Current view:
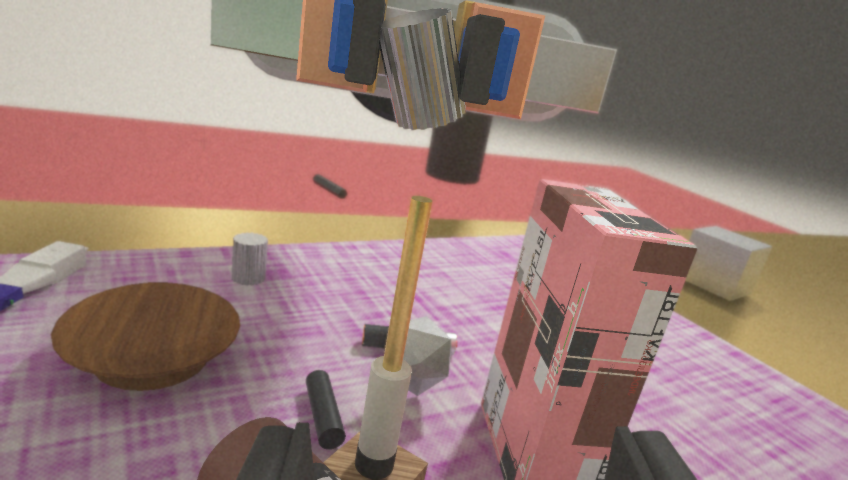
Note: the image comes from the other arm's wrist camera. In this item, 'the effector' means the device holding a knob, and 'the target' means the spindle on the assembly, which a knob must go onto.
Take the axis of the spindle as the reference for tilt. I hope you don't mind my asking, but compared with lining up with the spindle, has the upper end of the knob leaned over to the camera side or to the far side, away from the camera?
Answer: Camera side
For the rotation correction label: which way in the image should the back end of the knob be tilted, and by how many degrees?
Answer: Right, 20°
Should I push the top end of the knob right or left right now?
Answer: Right
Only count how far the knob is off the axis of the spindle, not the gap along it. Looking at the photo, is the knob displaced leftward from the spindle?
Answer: Yes
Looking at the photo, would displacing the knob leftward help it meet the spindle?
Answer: No
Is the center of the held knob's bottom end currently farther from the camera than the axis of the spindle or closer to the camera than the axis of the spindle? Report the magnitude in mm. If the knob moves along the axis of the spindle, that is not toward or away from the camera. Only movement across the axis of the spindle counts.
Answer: Farther, 5.8 mm
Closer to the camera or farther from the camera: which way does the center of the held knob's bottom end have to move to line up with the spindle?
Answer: Closer
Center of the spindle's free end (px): (422, 199)
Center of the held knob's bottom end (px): (431, 116)
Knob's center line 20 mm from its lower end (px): (415, 34)
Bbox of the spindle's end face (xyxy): [411, 195, 432, 202]
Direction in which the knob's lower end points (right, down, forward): [0.19, 0.83, 0.53]
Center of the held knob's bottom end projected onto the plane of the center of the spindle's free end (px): (417, 192)
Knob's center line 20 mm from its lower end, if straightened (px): (445, 32)
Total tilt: 24°
